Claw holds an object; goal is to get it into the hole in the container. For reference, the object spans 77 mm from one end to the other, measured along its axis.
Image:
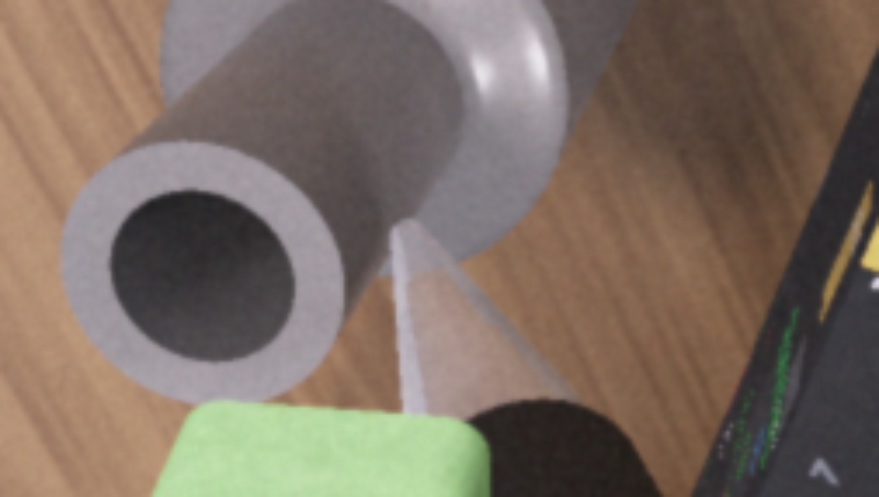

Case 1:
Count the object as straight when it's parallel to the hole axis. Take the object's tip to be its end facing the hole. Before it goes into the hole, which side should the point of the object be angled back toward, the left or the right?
It should be angled back toward the right.
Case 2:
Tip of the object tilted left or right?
Left
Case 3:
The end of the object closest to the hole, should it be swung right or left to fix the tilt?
It should be swung right.
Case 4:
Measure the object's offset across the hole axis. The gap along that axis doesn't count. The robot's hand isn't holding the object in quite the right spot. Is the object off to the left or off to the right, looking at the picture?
It's off to the right.
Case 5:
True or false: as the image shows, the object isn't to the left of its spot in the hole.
True
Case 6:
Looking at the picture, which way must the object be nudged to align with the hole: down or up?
Down
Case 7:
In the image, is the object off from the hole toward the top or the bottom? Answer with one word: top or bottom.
top
